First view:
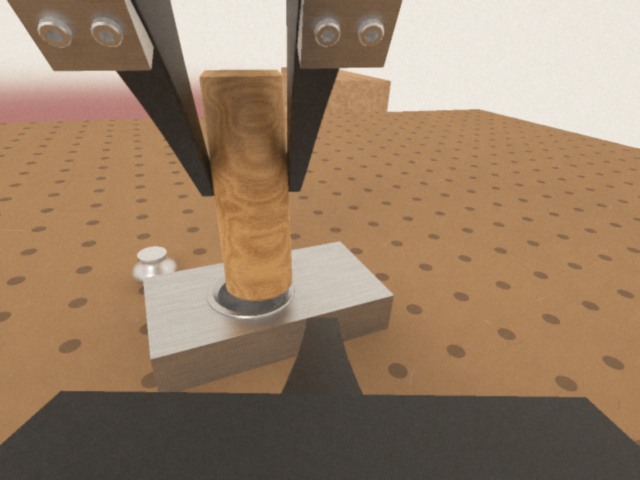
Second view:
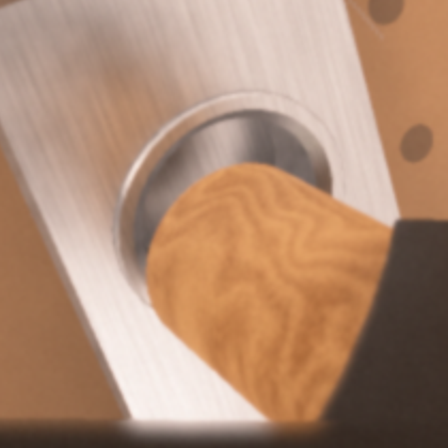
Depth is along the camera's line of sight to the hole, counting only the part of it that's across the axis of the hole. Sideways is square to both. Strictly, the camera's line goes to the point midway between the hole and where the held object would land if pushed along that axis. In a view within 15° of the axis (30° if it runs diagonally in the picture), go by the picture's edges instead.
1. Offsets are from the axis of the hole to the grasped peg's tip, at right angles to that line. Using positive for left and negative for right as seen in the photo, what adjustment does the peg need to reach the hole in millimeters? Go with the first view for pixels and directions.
+3.7 mm
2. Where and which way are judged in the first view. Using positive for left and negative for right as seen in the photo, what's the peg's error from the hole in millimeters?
-3.7 mm
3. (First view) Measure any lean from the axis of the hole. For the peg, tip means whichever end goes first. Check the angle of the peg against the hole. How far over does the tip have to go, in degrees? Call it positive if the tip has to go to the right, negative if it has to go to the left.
-3°
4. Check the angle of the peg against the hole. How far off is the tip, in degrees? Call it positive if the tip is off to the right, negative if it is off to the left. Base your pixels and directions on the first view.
+3°
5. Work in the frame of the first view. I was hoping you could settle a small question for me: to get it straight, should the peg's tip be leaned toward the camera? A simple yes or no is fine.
No
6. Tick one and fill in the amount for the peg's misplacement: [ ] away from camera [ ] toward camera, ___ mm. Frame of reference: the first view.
Toward camera, 3.5 mm
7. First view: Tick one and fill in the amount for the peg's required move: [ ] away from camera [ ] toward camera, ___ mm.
Away from camera, 3.5 mm
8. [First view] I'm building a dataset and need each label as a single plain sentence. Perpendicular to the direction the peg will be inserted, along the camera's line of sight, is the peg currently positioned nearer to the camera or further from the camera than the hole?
It is positioned nearer to the camera.
